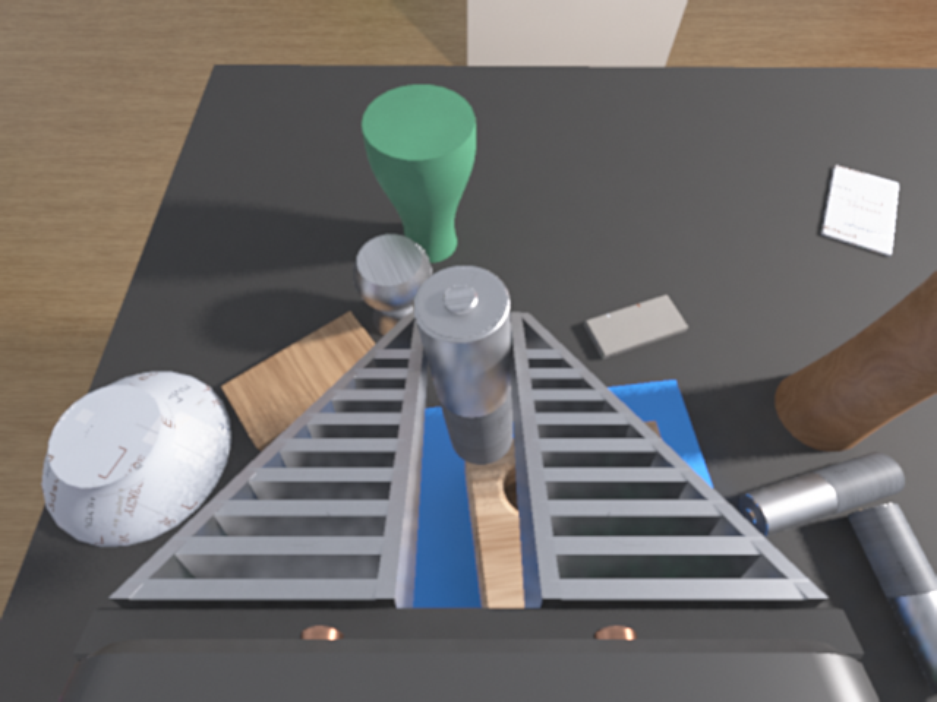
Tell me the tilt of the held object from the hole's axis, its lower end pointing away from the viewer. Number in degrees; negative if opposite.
-2
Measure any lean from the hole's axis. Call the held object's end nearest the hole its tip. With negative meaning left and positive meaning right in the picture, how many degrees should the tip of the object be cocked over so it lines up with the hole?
-5°
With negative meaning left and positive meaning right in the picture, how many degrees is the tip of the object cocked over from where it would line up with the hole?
5°
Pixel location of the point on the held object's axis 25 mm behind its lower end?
[475, 397]
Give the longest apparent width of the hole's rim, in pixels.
58
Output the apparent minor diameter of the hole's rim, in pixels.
54
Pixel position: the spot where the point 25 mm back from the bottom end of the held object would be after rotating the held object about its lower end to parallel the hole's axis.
[483, 402]
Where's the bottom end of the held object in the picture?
[481, 435]
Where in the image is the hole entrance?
[531, 485]
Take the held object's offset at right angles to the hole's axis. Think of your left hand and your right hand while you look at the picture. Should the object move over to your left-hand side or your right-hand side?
It should move over to the right-hand side.
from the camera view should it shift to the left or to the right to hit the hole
to the right
